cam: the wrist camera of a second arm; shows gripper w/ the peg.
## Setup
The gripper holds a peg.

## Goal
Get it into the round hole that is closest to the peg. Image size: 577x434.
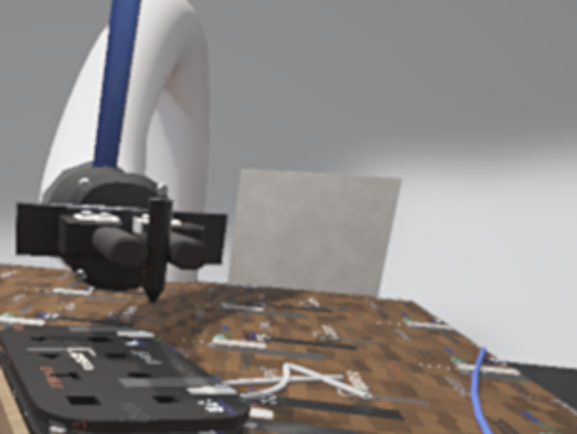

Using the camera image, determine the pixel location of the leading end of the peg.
(152, 302)

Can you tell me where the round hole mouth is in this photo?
(139, 375)

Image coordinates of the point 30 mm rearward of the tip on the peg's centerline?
(160, 211)

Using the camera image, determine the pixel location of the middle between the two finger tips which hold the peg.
(160, 254)

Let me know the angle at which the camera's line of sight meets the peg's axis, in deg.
79 deg

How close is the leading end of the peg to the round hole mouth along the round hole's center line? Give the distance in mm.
27.5 mm

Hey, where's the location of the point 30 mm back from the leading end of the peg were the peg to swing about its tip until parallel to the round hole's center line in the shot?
(160, 210)

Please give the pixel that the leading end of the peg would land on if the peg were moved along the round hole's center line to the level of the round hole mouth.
(145, 379)

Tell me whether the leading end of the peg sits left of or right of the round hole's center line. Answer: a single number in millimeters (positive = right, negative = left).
+2.3

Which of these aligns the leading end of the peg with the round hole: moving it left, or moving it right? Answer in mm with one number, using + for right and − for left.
-2.3

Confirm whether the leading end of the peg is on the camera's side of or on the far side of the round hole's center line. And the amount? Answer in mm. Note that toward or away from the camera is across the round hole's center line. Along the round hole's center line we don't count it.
Unclear from this view: probably between 8.0 mm to the camera's side and 3.0 mm to the far side. A closer look or another angle would help.

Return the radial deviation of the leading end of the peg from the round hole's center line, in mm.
6.0 mm
